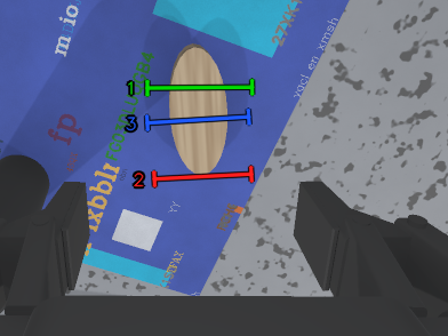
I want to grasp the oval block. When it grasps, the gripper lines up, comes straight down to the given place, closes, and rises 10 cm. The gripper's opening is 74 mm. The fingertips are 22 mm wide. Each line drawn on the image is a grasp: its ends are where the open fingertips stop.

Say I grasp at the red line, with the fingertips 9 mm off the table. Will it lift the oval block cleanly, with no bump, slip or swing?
No
